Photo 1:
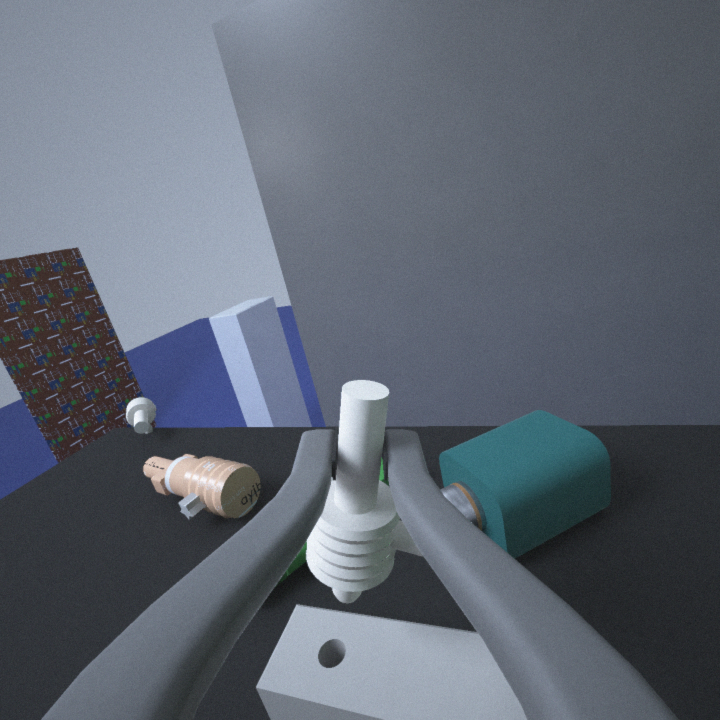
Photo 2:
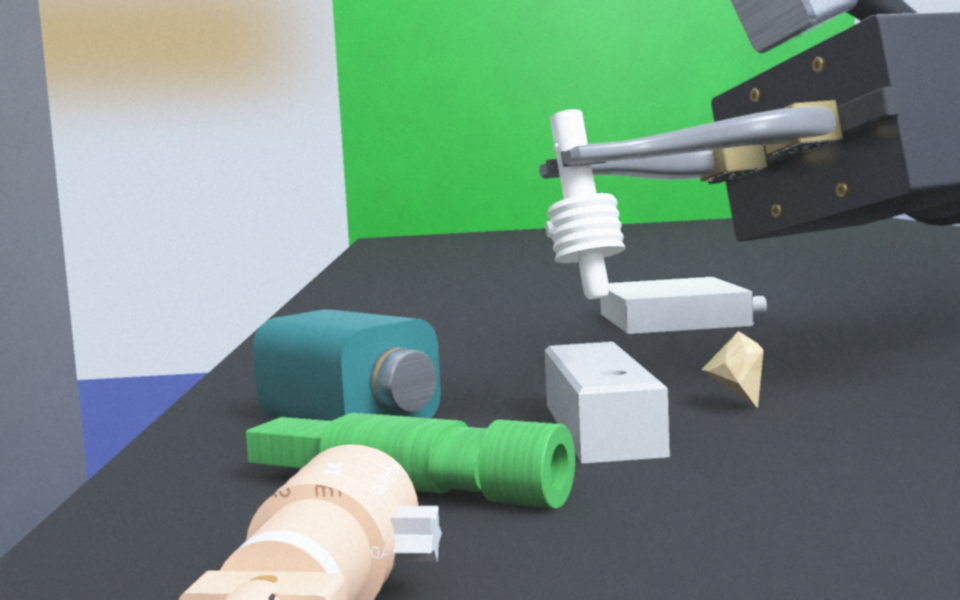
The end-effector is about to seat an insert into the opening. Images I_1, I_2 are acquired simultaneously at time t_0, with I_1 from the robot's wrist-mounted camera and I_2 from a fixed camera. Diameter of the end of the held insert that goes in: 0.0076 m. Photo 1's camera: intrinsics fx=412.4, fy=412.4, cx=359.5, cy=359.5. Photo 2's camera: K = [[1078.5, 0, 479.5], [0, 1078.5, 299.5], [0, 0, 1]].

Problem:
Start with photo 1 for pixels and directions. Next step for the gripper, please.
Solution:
Swing the insert's tail end 16° to the left and 6° further from the camera, pivoting on its bottom. Shift the insert 8.6 mm to the left and 3.9 mm further from the camera. Then guide it straight in.
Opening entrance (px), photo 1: x=331, y=653
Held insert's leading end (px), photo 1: x=346, y=592
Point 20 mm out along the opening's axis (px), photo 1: x=313, y=601
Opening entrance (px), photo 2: x=613, y=372
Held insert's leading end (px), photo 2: x=597, y=296
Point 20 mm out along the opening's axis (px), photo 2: x=611, y=306
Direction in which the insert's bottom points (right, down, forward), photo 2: [0.15, 0.98, -0.15]
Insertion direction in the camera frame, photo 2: [0.05, 0.99, 0.13]
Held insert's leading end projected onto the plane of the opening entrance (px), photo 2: x=600, y=367
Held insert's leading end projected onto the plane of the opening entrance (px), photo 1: x=364, y=650
